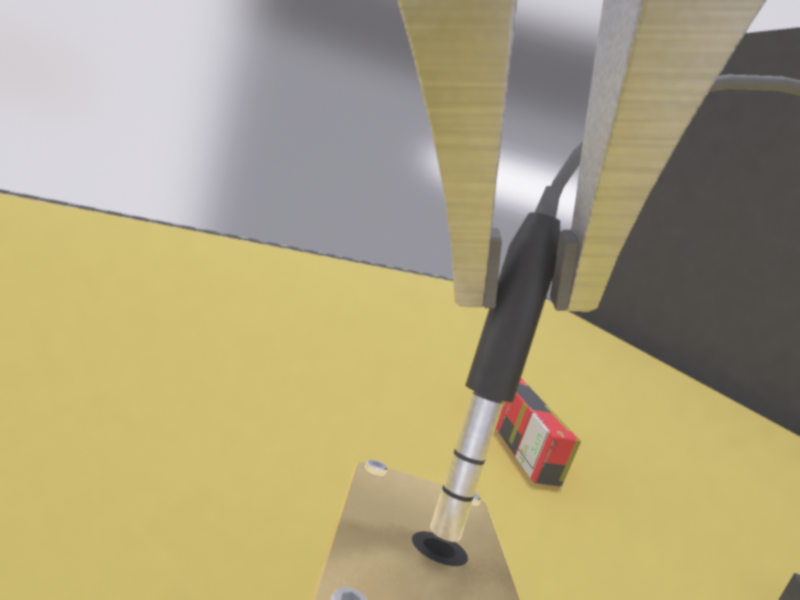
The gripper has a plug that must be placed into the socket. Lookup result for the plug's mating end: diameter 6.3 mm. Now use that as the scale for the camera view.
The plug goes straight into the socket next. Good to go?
Yes. It's lined up and straight, so slide it straight in.
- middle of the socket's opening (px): x=439, y=548
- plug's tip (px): x=444, y=536
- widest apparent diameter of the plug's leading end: 23 px
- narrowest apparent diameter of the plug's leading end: 10 px
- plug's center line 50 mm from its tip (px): x=519, y=296
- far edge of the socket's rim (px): x=442, y=540
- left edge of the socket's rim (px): x=423, y=541
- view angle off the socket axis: 65.1°
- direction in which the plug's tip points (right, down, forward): [-0.30, 0.96, 0.02]
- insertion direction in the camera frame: [-0.29, 0.96, 0.02]
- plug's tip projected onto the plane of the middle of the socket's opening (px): x=440, y=548
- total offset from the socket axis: 0.1 mm
